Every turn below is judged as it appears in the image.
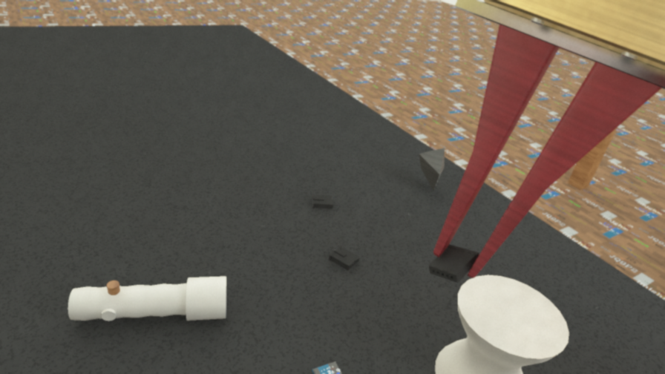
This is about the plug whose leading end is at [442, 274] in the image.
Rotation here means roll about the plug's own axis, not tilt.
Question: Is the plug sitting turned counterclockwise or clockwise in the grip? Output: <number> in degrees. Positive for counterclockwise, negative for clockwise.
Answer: 28
